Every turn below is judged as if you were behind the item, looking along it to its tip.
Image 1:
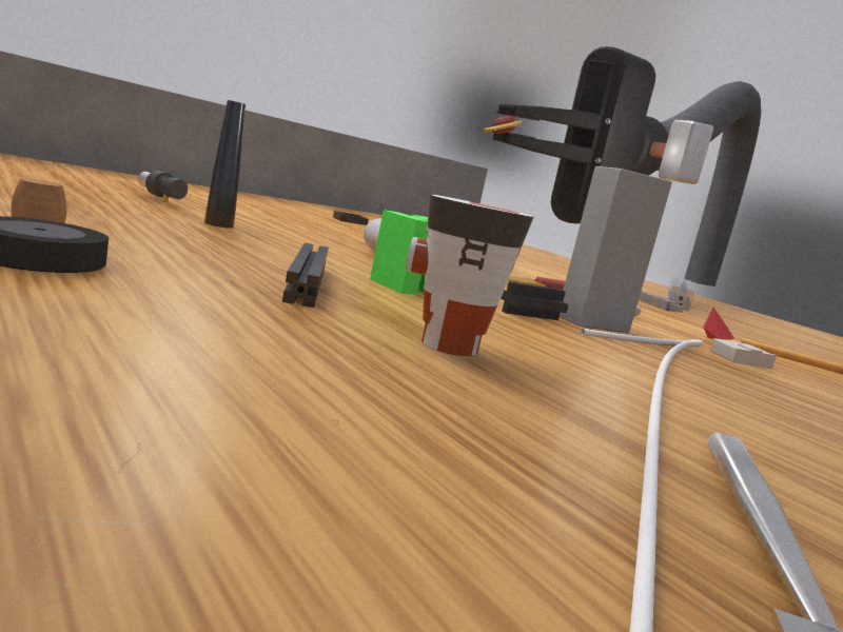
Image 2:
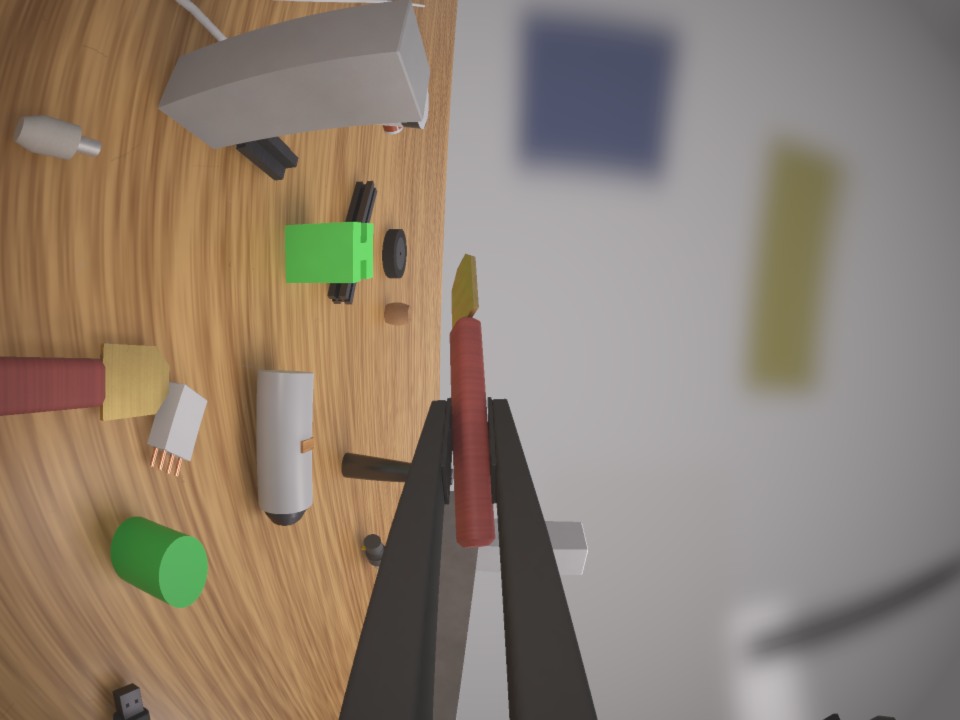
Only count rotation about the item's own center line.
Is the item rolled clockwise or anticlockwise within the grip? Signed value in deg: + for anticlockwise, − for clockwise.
-22.0
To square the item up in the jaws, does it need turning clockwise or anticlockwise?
Anticlockwise
